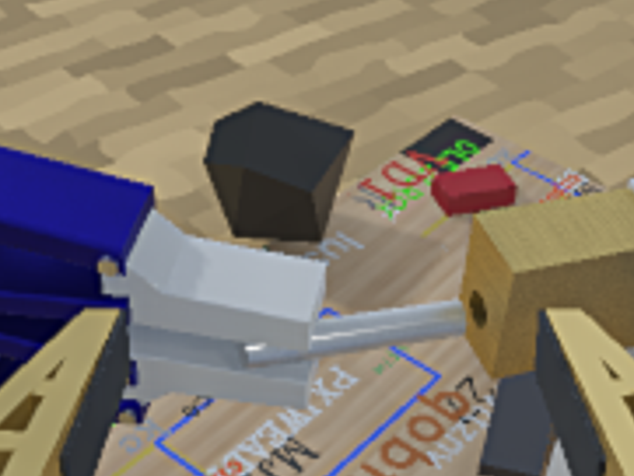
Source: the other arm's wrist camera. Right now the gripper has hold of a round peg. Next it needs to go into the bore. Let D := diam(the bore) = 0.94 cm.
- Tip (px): (458, 318)
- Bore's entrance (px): (478, 309)
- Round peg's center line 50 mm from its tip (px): (261, 347)
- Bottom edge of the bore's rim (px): (481, 328)
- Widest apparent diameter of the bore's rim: 39 px
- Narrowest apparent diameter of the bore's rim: 15 px
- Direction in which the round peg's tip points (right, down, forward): [0.93, -0.12, 0.33]
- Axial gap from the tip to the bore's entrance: 3.9 mm
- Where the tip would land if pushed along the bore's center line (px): (472, 315)
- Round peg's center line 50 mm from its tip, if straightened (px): (259, 357)

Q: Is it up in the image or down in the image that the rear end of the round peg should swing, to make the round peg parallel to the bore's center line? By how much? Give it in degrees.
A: Down, 3°

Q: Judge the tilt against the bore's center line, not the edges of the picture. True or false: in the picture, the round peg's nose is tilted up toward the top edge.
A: False

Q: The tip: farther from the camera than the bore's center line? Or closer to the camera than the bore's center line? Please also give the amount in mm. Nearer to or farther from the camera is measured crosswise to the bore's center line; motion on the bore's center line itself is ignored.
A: Farther, 4.0 mm

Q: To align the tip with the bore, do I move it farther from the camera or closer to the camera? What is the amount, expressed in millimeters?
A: Closer, 4.0 mm

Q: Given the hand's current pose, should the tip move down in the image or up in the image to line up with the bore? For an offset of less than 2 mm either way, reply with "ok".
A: ok
